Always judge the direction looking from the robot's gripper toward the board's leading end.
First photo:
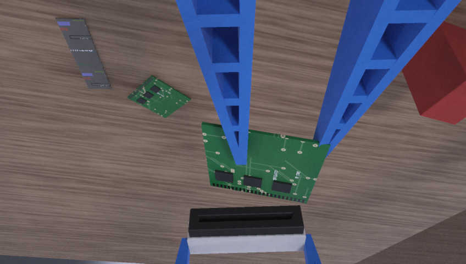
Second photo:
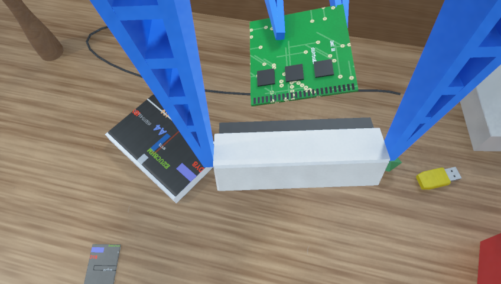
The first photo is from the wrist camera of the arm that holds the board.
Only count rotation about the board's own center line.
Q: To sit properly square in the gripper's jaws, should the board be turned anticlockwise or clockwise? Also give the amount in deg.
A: 13° anticlockwise
